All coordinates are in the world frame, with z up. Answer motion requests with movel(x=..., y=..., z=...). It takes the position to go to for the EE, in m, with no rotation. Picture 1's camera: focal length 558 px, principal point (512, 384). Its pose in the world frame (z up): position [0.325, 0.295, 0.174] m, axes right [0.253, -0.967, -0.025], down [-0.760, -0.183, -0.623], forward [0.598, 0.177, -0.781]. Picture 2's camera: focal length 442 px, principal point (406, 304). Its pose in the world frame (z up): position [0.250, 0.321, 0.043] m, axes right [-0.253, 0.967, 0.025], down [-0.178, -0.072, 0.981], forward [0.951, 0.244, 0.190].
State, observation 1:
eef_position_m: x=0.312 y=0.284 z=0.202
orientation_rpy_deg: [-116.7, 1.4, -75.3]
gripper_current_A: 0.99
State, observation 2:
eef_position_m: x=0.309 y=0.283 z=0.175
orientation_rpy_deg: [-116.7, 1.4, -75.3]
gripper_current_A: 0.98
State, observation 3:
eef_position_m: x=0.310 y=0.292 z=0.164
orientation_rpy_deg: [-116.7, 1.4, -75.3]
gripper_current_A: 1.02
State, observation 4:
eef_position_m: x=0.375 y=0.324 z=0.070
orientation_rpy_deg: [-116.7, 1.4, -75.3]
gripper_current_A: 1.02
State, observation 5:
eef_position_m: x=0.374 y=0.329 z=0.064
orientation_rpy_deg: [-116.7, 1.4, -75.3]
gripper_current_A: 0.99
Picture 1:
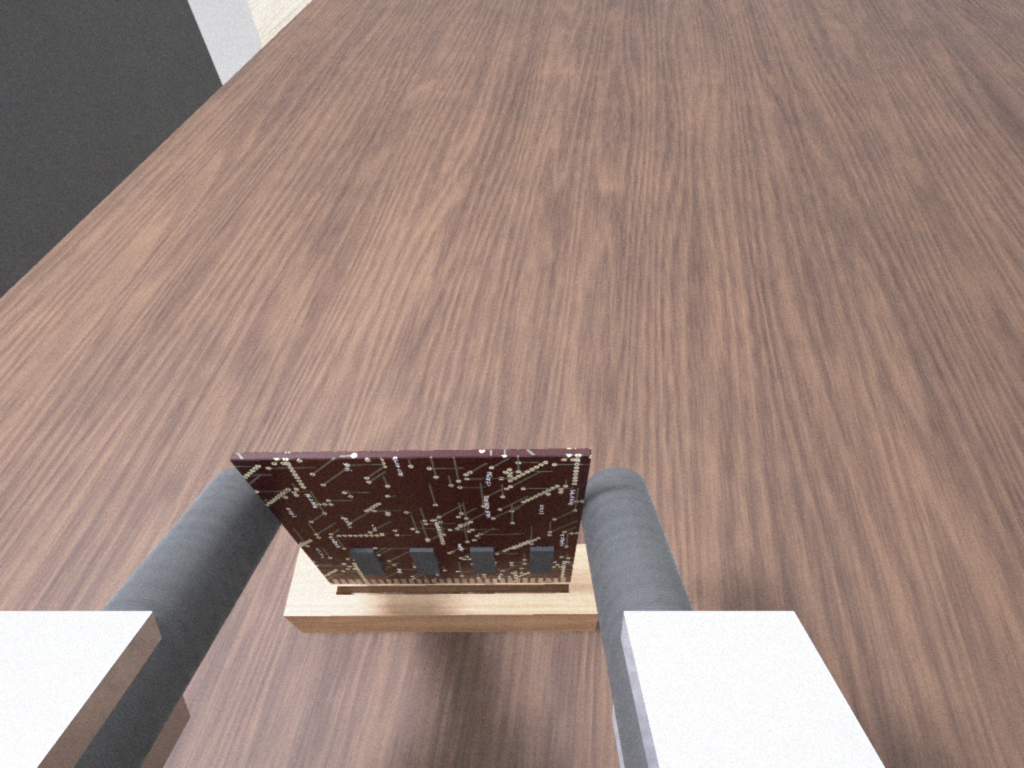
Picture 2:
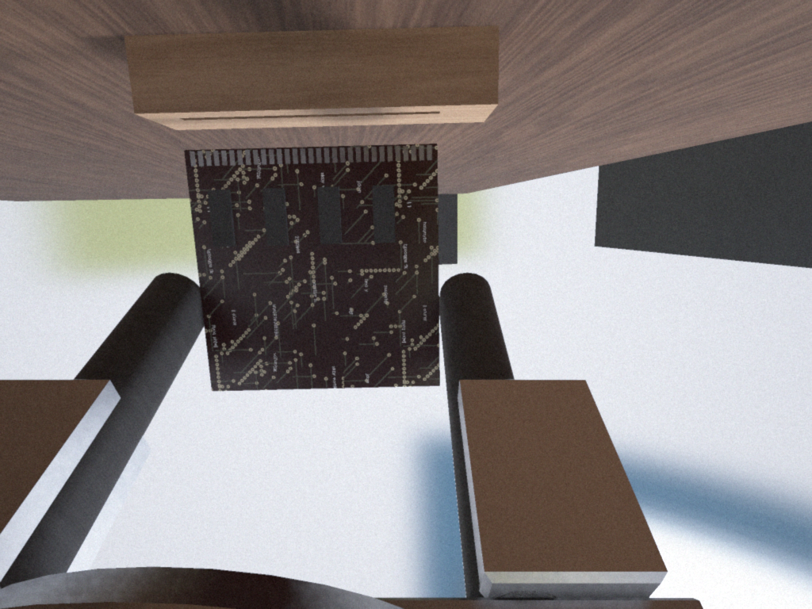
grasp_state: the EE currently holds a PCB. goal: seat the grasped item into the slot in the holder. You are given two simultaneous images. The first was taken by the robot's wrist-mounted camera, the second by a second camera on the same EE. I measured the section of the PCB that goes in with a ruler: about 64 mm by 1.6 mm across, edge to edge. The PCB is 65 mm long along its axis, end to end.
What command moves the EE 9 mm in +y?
movel(x=0.374, y=0.338, z=0.064)
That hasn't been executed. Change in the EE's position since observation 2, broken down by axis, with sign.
x=0.065 y=0.046 z=-0.111
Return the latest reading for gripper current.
0.99 A
